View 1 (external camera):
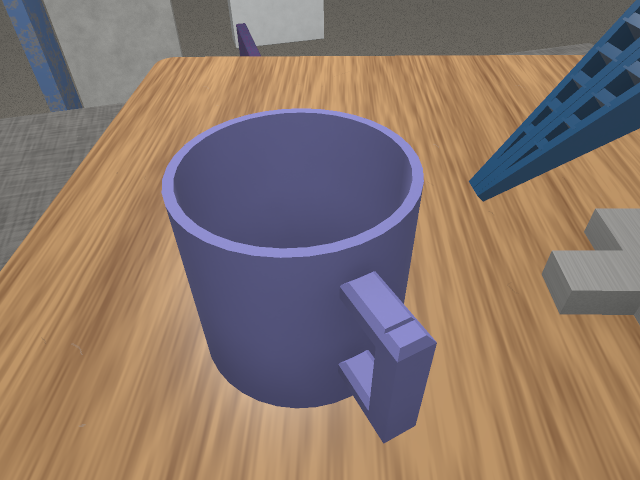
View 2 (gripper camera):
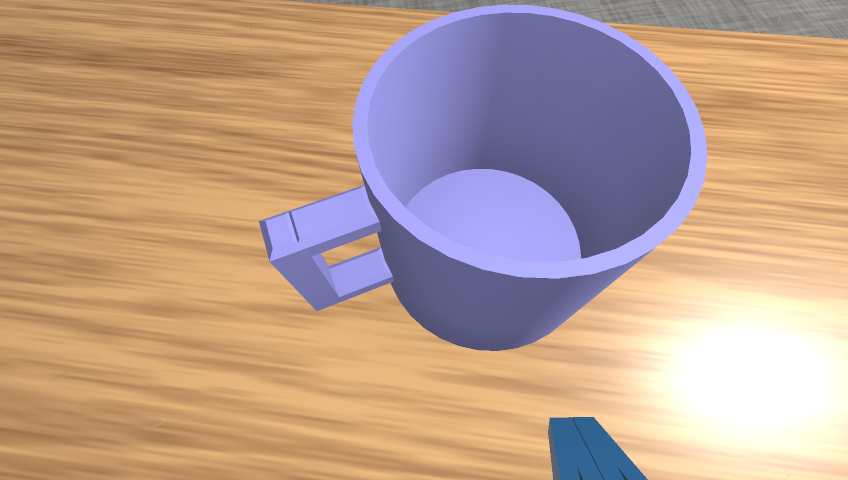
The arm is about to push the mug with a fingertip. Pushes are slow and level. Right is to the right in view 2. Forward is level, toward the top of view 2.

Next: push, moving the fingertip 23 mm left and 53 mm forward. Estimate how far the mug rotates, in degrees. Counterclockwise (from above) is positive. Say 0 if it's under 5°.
-14
